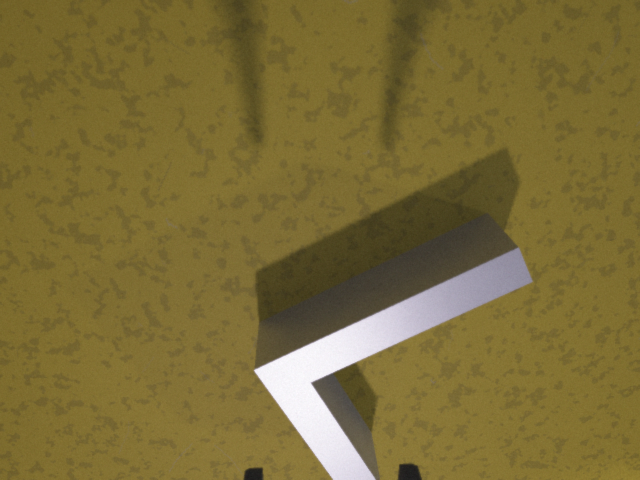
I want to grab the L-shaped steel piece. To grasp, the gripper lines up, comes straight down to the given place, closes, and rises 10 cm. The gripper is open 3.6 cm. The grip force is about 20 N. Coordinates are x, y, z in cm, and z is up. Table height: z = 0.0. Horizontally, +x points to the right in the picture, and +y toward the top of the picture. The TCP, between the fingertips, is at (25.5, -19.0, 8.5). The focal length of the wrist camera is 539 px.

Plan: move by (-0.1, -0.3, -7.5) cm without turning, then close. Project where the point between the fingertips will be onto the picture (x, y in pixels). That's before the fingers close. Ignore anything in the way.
(317, 328)

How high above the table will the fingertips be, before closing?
1.0 cm

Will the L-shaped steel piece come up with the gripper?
No

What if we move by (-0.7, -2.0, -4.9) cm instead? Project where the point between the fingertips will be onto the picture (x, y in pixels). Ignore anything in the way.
(303, 408)

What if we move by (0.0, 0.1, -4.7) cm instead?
(322, 363)

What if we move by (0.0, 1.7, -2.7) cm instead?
(325, 360)
